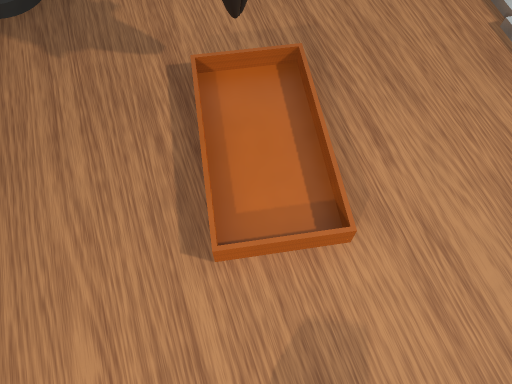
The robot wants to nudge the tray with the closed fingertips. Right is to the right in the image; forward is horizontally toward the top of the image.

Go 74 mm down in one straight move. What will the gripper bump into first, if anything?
The tray
